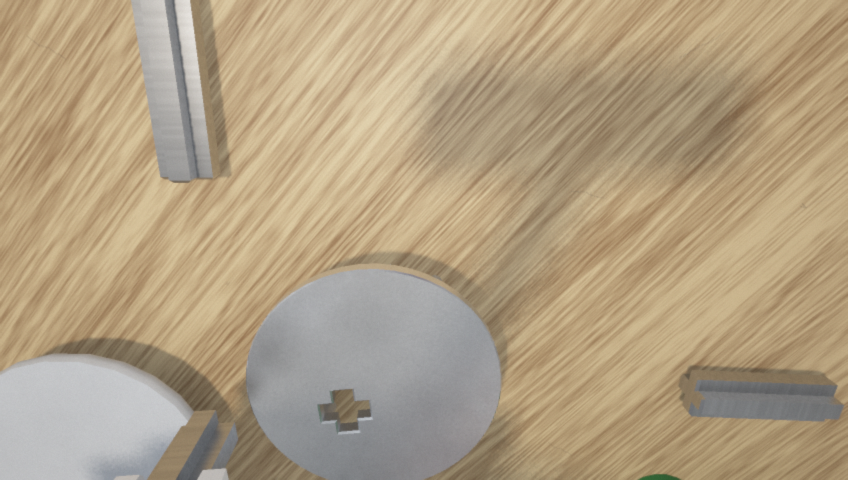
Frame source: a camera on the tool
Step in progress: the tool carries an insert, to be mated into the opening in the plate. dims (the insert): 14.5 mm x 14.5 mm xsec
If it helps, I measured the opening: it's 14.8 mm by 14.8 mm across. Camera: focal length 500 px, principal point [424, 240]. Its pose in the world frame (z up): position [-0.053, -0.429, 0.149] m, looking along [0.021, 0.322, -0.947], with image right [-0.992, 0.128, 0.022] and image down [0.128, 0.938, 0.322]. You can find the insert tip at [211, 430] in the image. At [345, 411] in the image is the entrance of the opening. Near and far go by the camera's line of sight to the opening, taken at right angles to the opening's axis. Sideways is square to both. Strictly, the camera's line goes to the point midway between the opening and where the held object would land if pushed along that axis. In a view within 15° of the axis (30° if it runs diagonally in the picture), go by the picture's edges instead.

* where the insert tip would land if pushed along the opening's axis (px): [223, 408]
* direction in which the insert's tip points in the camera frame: [-0.04, -0.30, 0.95]
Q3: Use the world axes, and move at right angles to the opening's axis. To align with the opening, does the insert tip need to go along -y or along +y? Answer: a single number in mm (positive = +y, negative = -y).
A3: 6.3
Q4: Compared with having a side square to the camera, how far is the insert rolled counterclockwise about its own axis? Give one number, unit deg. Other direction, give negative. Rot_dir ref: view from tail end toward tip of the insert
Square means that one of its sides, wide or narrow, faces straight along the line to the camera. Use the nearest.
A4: 33.9
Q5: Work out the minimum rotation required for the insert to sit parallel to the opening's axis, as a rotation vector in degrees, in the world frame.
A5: [-1, 1, 0]
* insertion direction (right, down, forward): [-0.02, -0.32, 0.95]
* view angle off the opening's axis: 38.3 deg
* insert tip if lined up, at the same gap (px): [340, 434]
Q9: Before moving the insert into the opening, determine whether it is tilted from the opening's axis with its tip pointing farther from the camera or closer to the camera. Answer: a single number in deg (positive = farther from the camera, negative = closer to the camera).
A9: 1.6
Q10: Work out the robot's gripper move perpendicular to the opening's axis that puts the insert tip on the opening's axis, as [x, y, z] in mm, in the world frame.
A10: [-35.4, 6.3, 0.0]
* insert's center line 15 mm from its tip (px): [189, 470]
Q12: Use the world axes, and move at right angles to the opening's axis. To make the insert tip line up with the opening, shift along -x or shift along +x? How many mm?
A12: -x, 35.4 mm
